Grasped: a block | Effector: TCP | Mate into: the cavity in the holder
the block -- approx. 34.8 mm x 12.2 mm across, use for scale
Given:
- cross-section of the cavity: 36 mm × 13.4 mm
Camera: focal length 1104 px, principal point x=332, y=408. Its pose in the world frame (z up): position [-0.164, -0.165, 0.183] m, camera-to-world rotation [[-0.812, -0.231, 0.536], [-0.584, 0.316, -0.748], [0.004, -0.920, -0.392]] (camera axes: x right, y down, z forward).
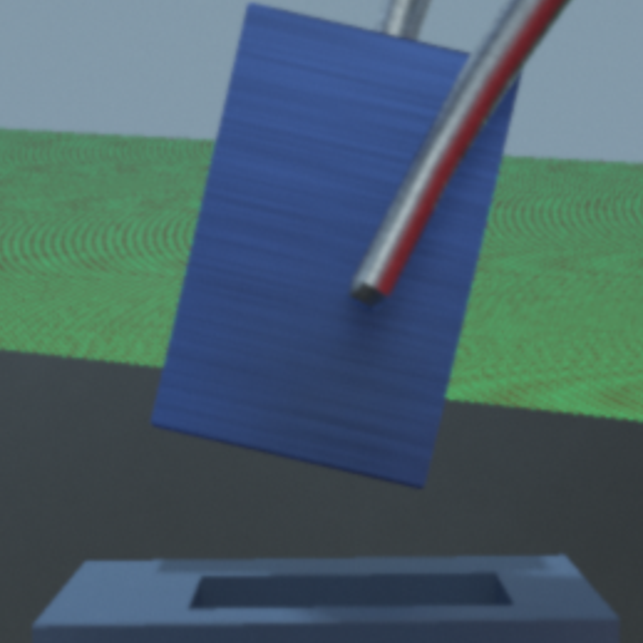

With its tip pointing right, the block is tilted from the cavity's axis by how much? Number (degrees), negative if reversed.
-14

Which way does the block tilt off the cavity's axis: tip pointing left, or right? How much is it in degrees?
Left, 14 deg

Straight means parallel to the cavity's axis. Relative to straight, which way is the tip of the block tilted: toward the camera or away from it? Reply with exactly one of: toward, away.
toward

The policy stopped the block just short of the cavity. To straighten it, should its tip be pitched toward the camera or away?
Its tip should be pitched away from the camera.

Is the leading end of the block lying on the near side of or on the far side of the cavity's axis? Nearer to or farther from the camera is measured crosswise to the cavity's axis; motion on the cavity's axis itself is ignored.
Far side

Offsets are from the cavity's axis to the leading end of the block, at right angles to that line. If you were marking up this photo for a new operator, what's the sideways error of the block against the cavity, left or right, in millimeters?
Left, 7.2 mm

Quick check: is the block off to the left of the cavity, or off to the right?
It's off to the left.

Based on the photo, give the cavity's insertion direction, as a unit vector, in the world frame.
[-0.17, 0.22, -0.96]

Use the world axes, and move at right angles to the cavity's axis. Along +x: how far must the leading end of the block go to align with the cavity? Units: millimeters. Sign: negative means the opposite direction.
-15.1

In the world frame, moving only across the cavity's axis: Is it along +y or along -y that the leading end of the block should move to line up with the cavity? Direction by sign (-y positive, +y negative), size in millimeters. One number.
-8.1

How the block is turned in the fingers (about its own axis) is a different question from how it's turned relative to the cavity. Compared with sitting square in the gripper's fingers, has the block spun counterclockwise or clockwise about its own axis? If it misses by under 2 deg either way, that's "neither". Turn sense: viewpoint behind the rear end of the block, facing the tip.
Clockwise

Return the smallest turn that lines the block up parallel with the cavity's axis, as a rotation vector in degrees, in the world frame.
[-12, 7, 4]

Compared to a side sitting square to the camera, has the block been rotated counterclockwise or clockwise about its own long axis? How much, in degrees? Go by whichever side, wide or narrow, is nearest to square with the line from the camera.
Clockwise, 2 deg

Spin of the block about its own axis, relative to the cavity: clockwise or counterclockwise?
Clockwise

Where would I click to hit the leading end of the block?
x=289, y=455

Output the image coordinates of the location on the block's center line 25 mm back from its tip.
x=333, y=266

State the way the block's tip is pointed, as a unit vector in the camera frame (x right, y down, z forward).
[-0.23, 0.97, 0.02]

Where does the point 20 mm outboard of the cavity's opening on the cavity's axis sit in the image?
x=348, y=419

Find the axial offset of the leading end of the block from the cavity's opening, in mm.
13.3 mm

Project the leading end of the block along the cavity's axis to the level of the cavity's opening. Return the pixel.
x=290, y=555

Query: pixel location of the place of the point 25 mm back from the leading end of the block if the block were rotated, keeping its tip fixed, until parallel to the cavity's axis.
x=286, y=260
